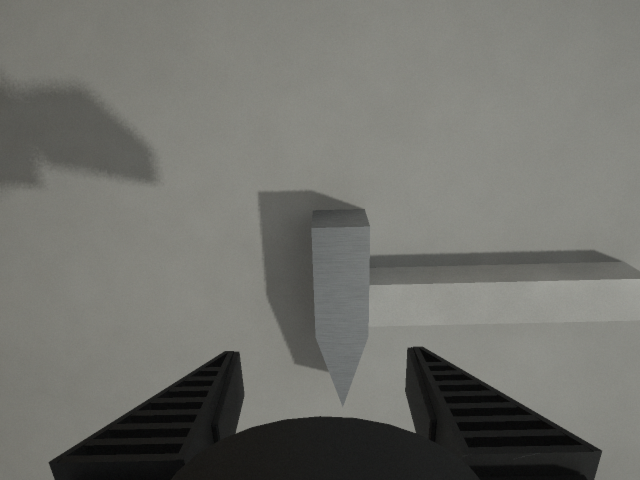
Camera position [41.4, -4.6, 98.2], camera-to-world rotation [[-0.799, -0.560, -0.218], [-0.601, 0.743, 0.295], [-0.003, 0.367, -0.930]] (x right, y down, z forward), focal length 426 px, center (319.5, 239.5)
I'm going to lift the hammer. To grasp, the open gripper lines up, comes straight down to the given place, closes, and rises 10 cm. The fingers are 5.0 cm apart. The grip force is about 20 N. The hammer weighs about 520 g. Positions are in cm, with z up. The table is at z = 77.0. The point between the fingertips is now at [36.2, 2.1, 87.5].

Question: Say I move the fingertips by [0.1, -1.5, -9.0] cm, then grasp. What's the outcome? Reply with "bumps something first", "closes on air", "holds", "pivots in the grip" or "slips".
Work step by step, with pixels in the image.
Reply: Open fingertips: [289, 233] and [390, 230]
Their height above the table: 1.6 cm
Way in: clear.
The fingers overlap it by 1.1 cm from their tips.
Width at the pads: 2.6 cm
Once gripped, the pads press on it head-on.
Weight: about 520 g
Center of mass: [354, 294], 3.9 cm horizontally from the middle of where it's gripped
The pads can hold that.
Answer: holds
